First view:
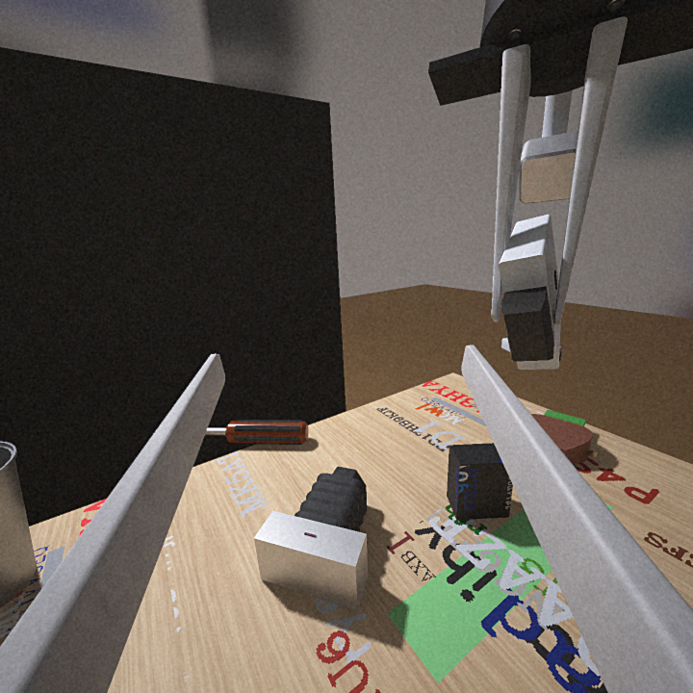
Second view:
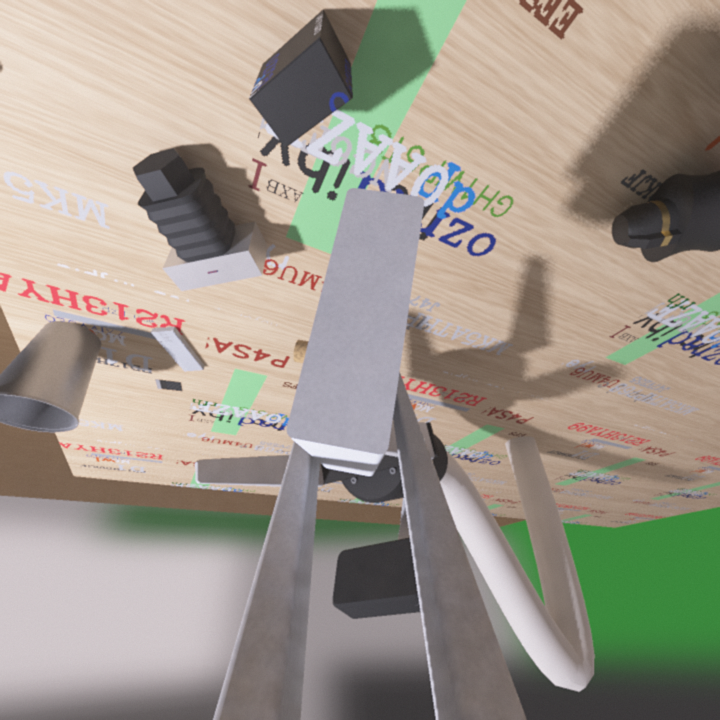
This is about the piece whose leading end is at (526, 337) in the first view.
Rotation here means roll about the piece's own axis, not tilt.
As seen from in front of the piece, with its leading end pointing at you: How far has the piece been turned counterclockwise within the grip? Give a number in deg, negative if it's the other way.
12

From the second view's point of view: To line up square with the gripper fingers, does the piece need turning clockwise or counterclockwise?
counterclockwise

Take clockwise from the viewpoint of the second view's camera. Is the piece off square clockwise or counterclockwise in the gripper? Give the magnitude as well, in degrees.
clockwise, 12 degrees

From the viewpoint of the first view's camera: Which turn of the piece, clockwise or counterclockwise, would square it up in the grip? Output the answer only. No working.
clockwise
